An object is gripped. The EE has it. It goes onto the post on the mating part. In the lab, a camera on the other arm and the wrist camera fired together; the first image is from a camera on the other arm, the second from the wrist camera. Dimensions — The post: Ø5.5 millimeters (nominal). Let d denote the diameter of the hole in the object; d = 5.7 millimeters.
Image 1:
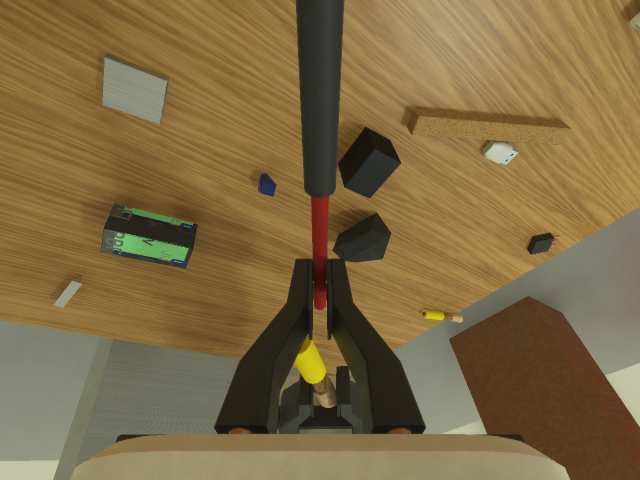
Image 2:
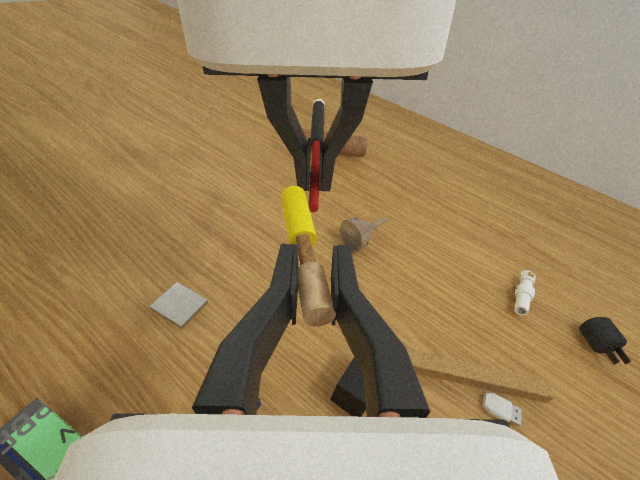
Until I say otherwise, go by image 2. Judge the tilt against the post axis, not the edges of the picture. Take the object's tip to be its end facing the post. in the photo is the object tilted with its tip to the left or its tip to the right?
left

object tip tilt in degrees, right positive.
-11.8

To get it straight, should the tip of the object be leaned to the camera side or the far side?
Lean it 3.2° to the camera side.

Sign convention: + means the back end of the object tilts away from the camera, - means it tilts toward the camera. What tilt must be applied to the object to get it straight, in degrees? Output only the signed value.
+3.2

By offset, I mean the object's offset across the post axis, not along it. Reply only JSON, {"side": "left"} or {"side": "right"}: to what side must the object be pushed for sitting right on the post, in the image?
{"side": "right"}

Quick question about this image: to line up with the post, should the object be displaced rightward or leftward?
It should be displaced rightward.

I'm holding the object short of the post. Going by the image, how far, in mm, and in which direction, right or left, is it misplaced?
11 mm, left

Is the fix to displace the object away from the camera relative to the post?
Yes

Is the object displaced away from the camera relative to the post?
No

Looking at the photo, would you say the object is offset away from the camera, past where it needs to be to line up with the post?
No
